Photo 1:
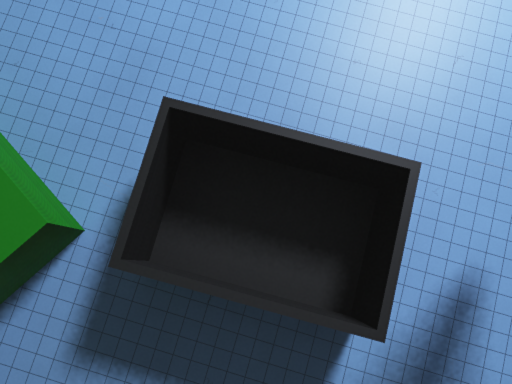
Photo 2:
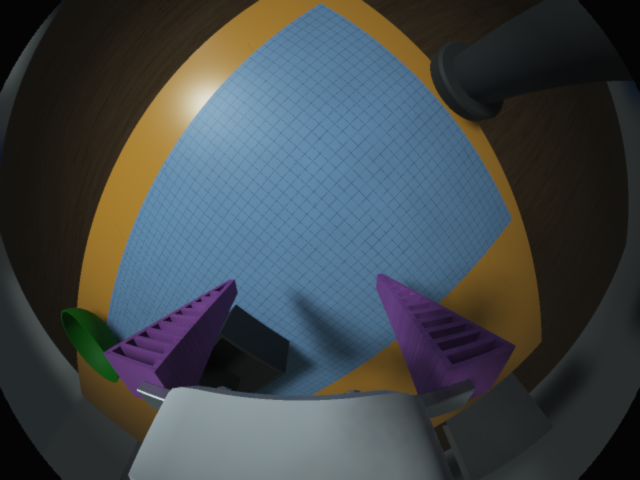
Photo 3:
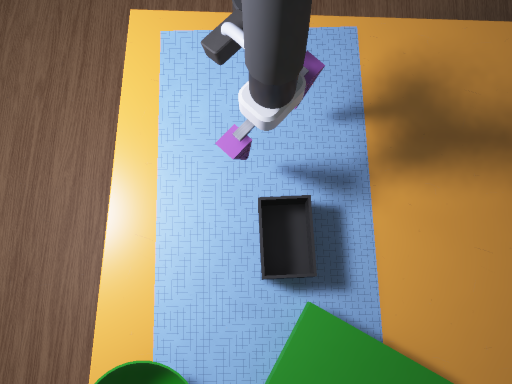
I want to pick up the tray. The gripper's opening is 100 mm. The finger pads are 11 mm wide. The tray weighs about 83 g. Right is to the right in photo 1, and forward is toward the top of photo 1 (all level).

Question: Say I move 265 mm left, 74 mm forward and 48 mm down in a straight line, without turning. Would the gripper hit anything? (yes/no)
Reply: yes
